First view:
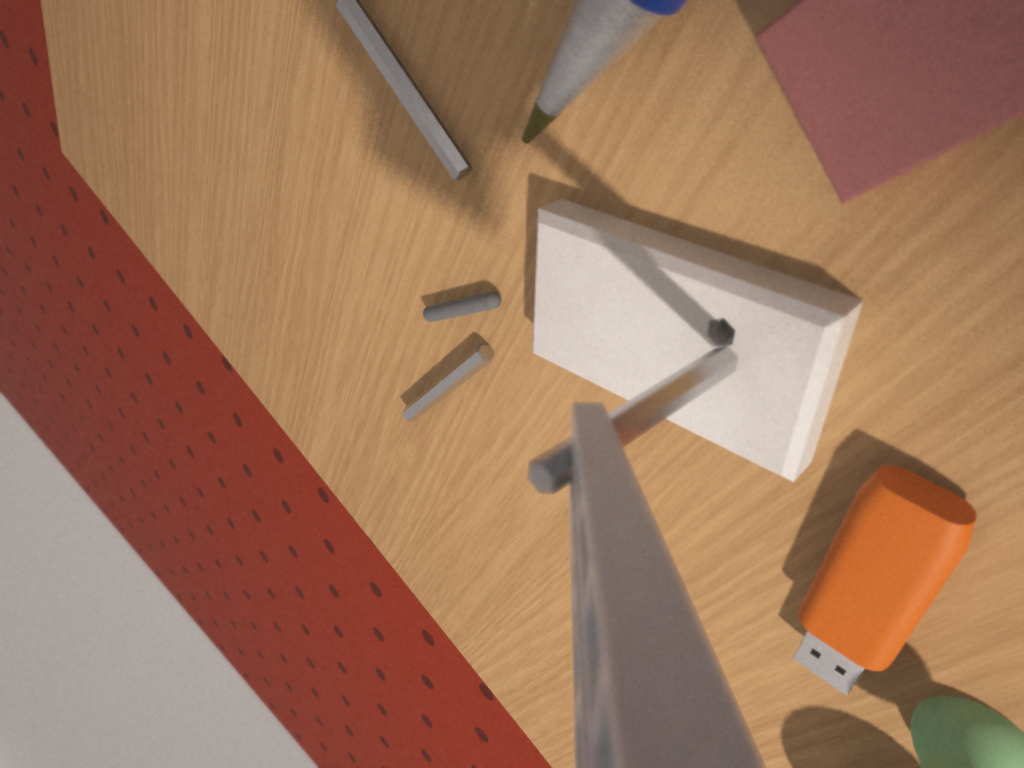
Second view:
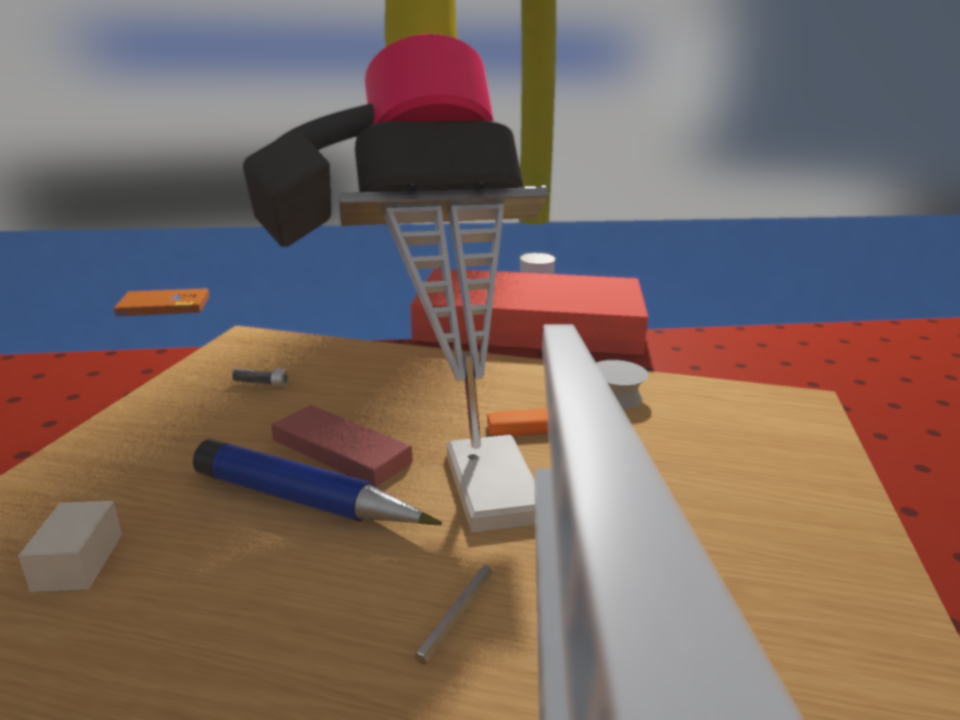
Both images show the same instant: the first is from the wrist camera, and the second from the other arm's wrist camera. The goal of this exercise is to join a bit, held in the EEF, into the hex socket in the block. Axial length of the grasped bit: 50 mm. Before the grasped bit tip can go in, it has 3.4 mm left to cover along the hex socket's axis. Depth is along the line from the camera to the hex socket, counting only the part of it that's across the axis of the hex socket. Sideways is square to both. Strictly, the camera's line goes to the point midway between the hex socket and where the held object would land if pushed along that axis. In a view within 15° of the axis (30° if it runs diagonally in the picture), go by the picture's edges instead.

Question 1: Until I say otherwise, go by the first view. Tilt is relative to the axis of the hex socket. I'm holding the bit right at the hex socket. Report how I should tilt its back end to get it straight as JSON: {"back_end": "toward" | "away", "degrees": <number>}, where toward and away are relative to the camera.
{"back_end": "away", "degrees": 4}
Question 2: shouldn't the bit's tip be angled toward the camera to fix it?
yes
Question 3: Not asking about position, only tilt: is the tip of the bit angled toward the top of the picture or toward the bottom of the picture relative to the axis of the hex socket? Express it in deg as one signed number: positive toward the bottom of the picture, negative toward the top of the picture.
3
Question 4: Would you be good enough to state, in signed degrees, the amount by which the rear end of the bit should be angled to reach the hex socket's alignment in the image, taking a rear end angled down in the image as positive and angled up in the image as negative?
+3°
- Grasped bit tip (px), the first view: (726,359)
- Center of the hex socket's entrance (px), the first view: (720,332)
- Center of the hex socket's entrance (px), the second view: (472,456)
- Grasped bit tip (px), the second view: (476,446)
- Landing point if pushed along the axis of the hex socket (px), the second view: (476,452)
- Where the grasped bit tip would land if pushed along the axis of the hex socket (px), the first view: (735,351)
